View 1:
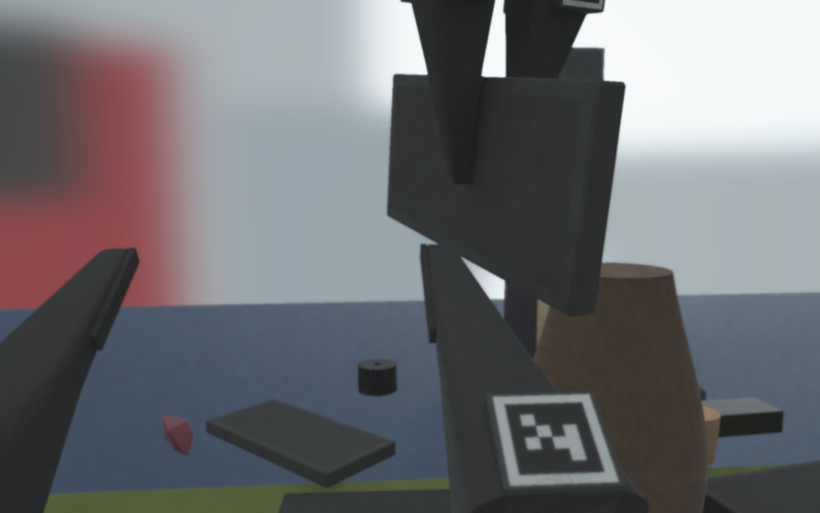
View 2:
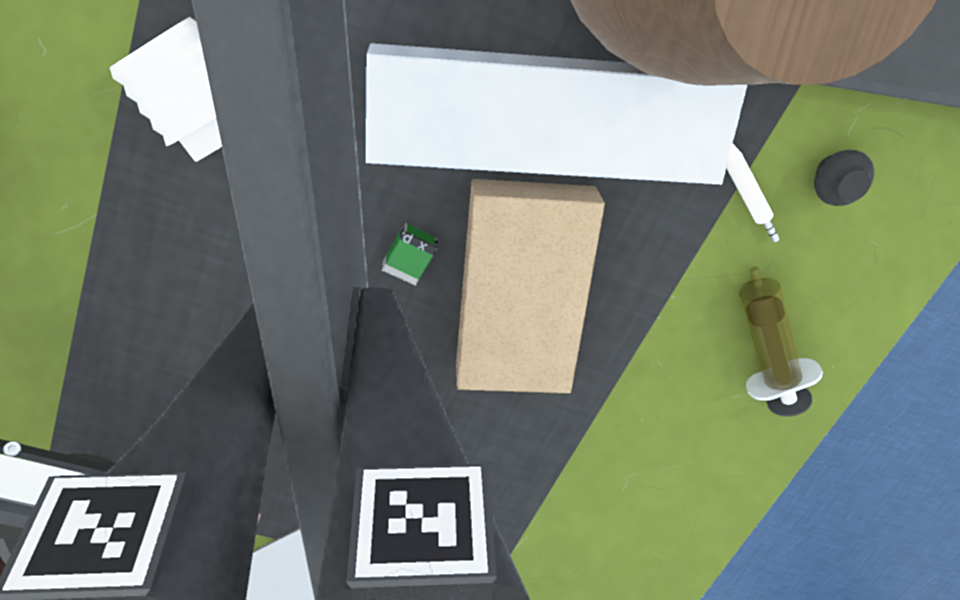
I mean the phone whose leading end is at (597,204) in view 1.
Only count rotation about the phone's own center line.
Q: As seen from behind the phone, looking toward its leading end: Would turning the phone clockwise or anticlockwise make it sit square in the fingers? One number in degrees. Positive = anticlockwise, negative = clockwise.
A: 0

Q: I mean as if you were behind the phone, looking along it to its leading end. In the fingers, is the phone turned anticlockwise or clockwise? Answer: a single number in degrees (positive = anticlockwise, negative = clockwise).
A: 0

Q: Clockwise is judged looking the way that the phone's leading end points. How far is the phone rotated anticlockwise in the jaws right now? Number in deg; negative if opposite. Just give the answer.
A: 0

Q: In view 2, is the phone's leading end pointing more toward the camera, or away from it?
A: away
